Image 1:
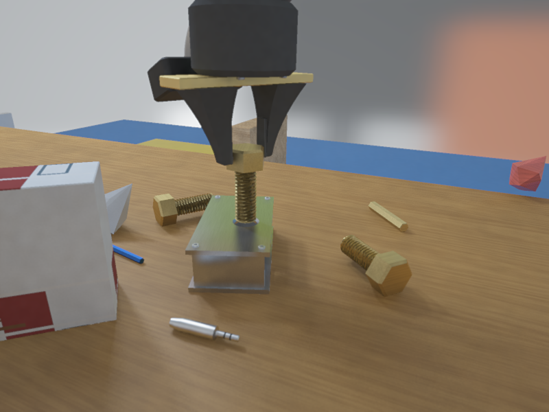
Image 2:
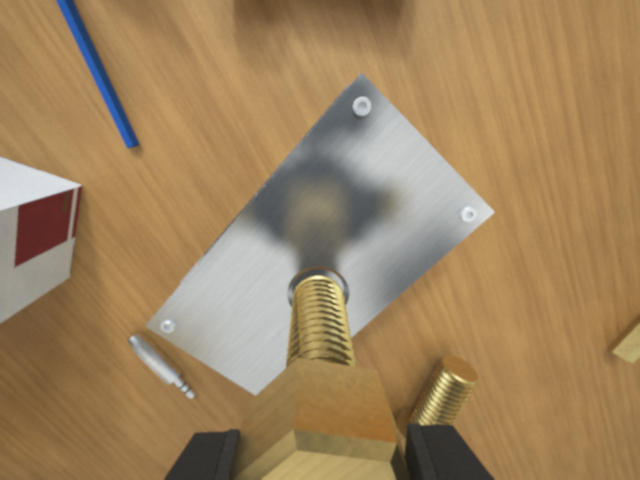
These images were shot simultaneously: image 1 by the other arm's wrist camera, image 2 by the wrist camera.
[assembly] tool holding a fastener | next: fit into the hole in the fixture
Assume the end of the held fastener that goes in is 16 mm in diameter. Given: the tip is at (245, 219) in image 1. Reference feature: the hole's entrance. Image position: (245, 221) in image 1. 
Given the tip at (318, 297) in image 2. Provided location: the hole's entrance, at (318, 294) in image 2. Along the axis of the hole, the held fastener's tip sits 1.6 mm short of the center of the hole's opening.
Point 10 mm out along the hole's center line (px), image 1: (245, 208)
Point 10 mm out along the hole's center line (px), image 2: (318, 313)
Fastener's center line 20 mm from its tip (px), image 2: (320, 341)
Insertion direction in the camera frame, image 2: [-0.01, -0.35, 0.94]
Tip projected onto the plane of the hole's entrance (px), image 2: (318, 294)
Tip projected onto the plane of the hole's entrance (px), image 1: (245, 221)
